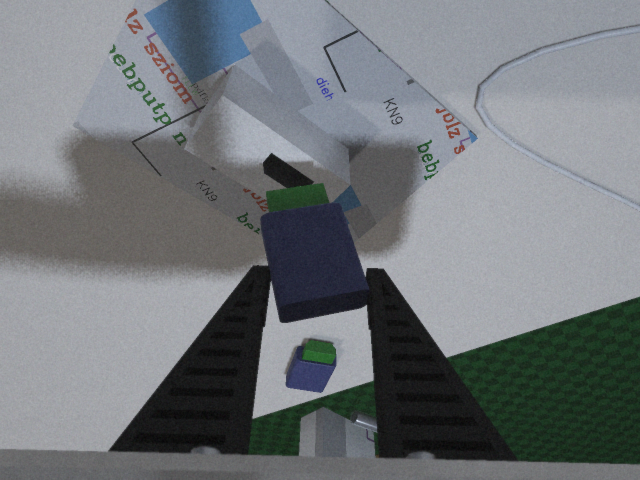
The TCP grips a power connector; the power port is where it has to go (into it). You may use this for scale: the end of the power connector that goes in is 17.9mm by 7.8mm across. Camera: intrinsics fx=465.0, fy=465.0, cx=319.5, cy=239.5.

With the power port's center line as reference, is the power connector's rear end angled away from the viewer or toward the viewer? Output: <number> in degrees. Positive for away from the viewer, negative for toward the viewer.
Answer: +12

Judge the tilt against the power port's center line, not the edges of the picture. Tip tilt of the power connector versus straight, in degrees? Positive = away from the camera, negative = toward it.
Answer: -12°

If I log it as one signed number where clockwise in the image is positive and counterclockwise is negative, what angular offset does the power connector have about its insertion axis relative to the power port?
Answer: -38°

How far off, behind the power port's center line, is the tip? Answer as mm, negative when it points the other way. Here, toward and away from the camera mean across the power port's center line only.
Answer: -5.9

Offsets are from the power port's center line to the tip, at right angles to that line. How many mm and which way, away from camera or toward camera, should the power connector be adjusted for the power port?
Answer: 5.9 mm away from the camera.

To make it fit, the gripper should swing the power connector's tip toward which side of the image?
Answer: Right

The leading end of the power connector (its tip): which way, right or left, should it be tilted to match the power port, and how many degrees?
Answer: Right, 16°
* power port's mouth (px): (286, 175)
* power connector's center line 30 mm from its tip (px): (316, 275)
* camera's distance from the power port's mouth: 16.5 cm
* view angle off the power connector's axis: 51 deg
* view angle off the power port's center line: 35 deg

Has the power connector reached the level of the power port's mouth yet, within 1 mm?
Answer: no
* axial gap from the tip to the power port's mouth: 18.6 mm
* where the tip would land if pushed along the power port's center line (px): (297, 162)
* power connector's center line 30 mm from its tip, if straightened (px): (288, 262)
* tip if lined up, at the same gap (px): (282, 208)
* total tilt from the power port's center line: 20 deg
